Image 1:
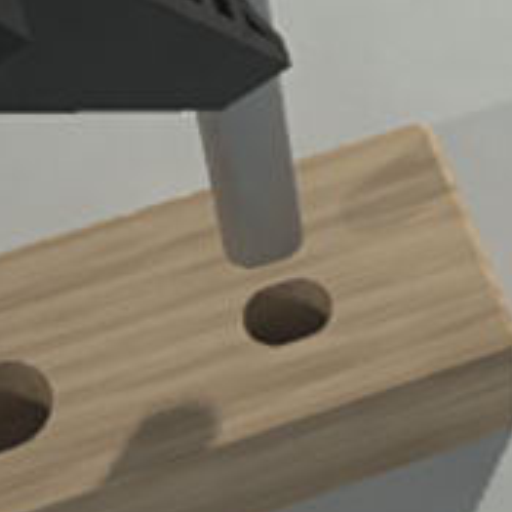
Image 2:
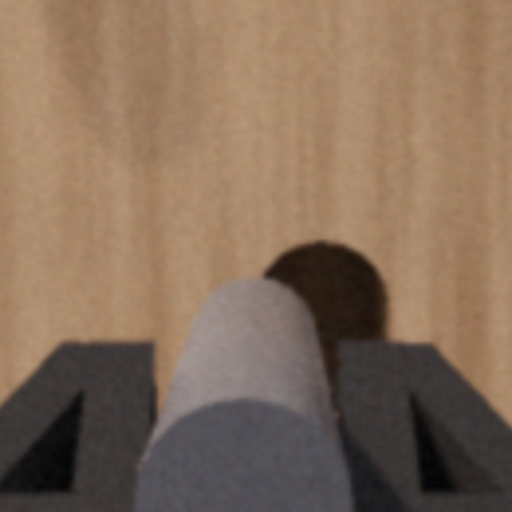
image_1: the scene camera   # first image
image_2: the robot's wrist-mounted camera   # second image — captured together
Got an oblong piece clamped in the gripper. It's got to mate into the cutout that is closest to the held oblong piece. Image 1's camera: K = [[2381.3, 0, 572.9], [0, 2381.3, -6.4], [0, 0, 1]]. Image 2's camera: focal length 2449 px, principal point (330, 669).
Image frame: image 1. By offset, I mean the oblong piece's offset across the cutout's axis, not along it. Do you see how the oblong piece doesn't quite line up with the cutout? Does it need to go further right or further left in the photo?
It needs to go further right.
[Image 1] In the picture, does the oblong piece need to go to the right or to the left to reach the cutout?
It needs to go to the right.
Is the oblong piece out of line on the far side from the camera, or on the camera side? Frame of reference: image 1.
On the far side from the camera, 5.4 mm.
